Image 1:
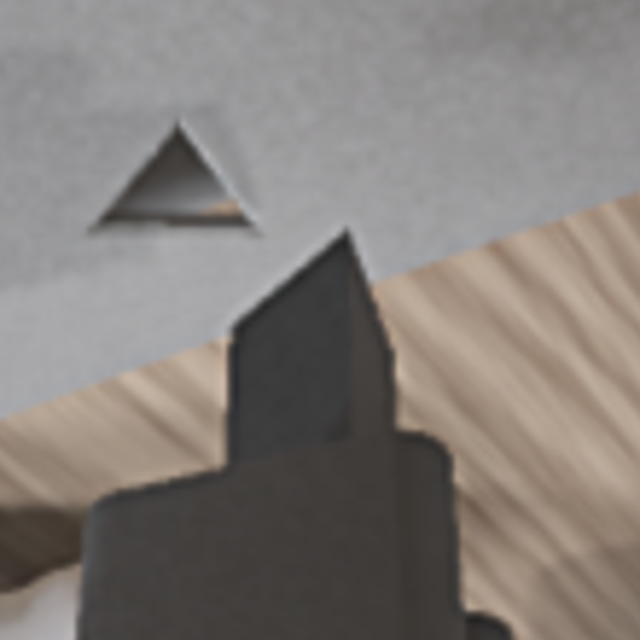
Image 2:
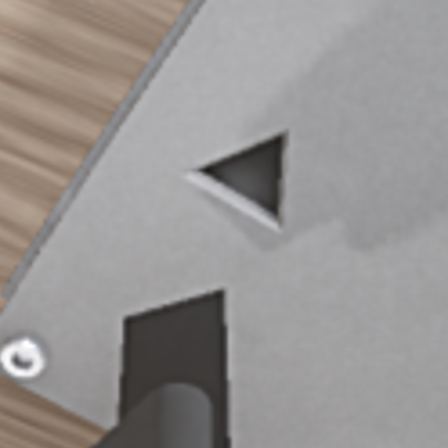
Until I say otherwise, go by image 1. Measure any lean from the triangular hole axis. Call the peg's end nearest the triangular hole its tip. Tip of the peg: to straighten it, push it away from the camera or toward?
Toward
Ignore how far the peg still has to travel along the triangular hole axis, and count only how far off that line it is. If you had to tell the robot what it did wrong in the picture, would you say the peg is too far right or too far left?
I'd say it's too far right.
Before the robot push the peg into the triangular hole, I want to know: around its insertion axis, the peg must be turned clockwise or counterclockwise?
Counterclockwise
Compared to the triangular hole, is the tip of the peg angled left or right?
Right.
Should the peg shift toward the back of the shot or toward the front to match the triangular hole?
Toward the back
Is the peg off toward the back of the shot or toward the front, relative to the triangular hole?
Toward the front
